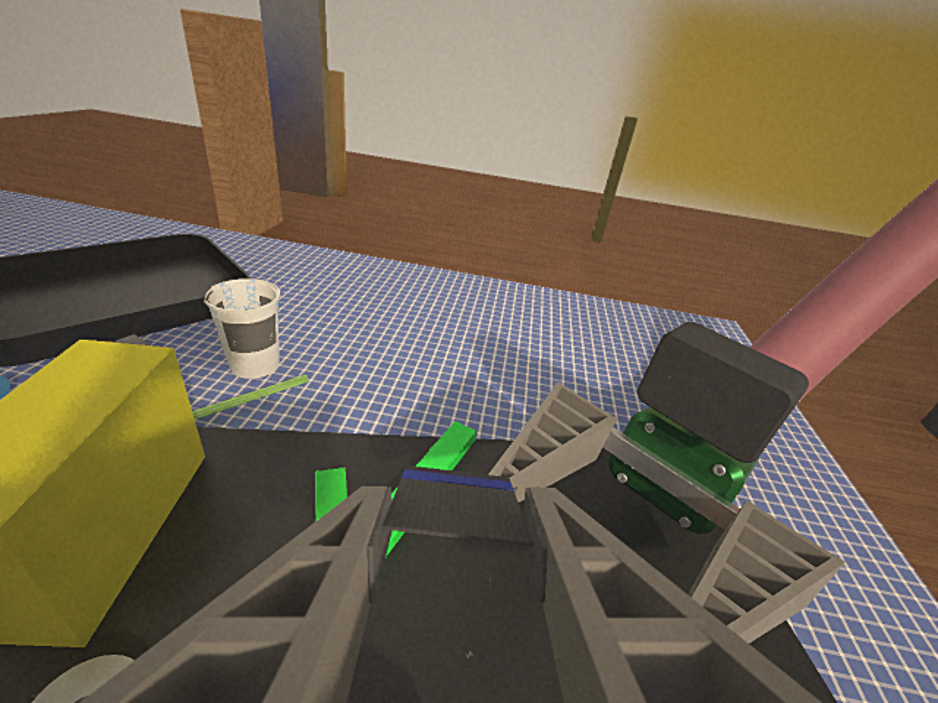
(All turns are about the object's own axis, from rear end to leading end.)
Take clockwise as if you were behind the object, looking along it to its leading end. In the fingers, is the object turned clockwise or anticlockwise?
Clockwise
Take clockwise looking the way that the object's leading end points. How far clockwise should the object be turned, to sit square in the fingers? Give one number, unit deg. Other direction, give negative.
-7
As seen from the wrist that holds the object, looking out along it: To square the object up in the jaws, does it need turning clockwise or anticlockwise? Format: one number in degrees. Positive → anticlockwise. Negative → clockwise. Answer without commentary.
7
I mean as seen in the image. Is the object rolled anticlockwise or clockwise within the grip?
Clockwise
